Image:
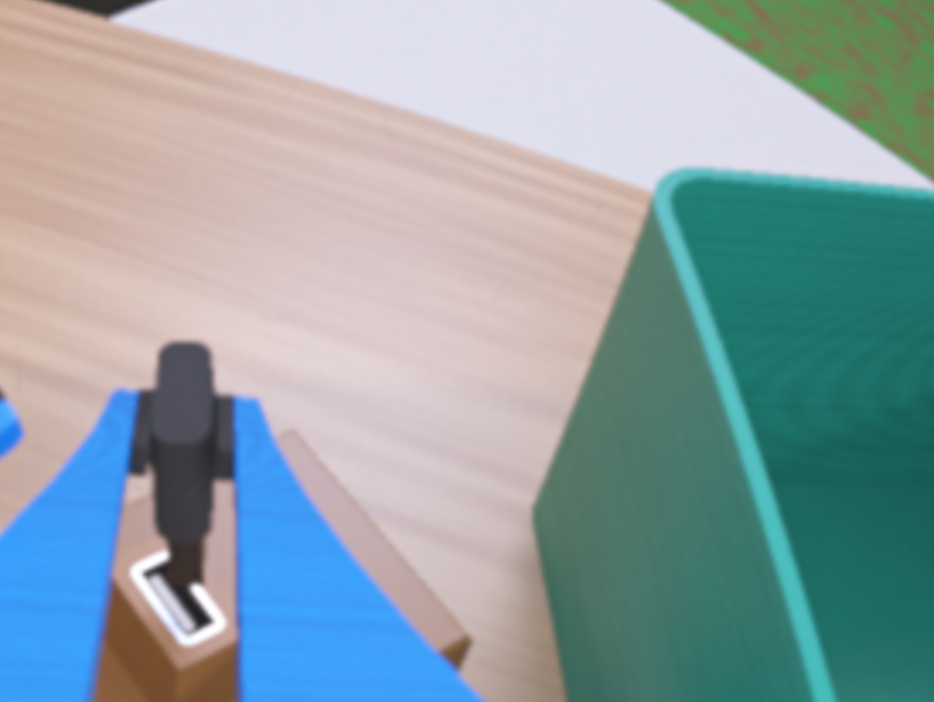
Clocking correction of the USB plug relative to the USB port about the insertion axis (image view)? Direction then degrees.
CCW 35 deg
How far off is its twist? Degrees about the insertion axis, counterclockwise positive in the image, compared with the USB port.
-35
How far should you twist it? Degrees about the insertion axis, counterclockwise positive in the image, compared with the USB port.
+35
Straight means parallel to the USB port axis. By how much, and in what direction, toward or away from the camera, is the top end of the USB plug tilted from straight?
3° away from the camera
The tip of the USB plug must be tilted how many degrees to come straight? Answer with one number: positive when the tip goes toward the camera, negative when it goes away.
-3°
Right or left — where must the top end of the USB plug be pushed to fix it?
It must be pushed to the right.
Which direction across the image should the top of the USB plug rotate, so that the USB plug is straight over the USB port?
Right
